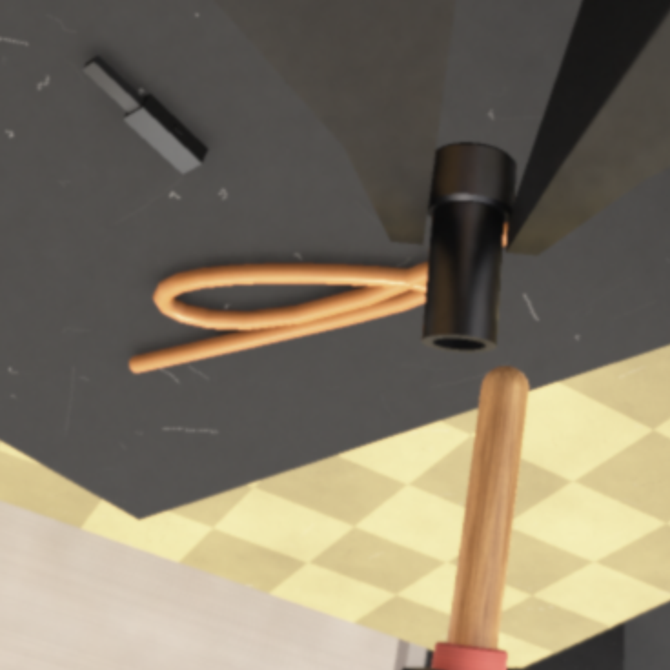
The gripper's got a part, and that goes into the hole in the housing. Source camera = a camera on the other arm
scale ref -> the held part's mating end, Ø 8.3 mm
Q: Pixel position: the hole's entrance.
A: (459, 344)
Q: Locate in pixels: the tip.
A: (508, 367)
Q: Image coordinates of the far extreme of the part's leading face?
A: (507, 369)
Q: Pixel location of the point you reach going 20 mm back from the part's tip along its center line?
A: (493, 480)
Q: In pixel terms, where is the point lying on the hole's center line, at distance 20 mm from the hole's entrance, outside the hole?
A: (450, 462)
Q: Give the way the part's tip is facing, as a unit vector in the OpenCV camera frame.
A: [0.12, -0.95, 0.30]
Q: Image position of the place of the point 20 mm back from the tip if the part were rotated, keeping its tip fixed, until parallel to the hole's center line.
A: (501, 482)
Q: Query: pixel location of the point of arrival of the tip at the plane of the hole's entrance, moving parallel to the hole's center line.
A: (508, 355)
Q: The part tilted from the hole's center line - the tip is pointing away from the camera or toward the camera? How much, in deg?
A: 3° away
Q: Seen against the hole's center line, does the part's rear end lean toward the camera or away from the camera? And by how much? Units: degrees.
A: 3° toward
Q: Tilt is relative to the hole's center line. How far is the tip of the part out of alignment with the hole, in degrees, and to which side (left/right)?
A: 4 degrees, right
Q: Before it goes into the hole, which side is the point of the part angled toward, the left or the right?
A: It's angled toward the right.
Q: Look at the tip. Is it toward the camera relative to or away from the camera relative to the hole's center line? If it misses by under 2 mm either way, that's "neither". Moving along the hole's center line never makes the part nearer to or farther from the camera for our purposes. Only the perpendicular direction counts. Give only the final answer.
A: Away
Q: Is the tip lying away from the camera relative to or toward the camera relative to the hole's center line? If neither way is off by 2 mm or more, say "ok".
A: Away
